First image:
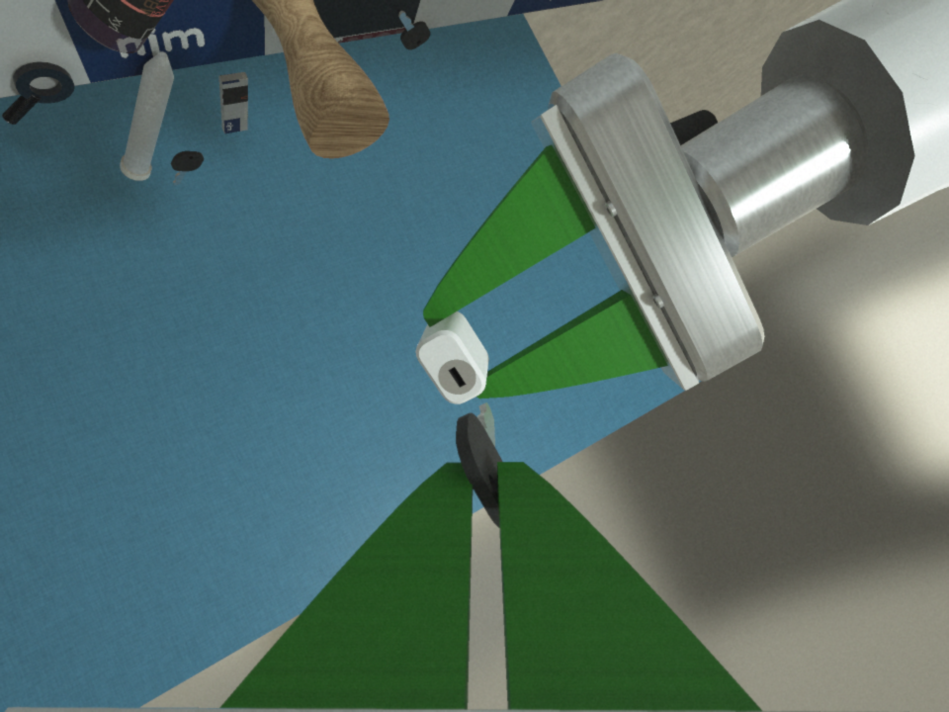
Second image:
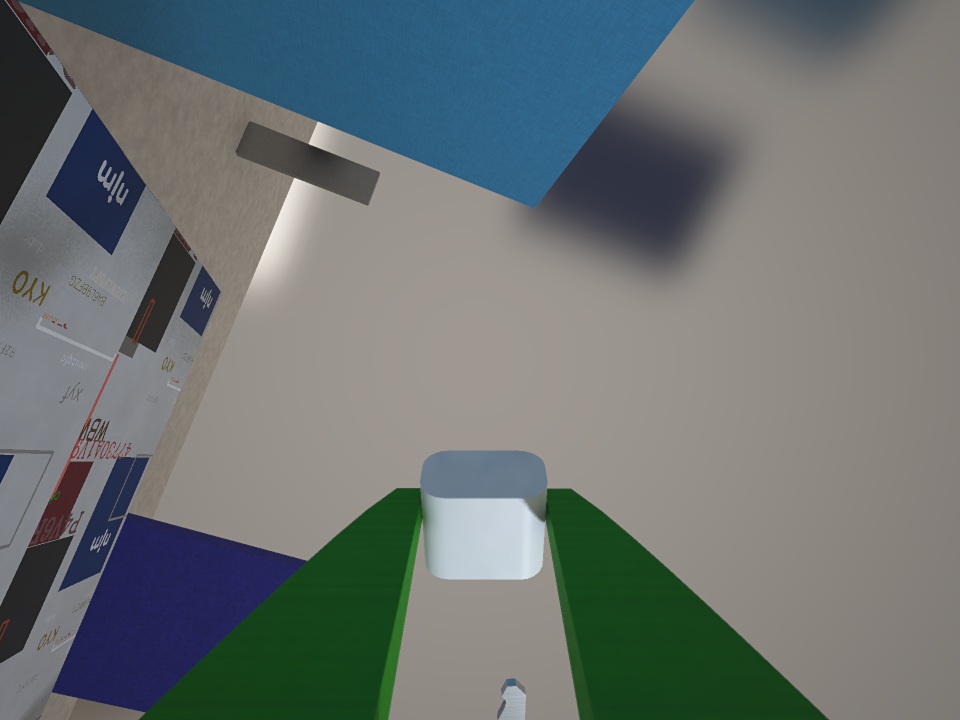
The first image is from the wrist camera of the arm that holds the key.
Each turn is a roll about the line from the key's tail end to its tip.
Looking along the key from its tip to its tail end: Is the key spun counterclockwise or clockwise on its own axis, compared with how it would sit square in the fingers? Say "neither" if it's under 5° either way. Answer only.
Clockwise

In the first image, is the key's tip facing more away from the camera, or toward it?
Away
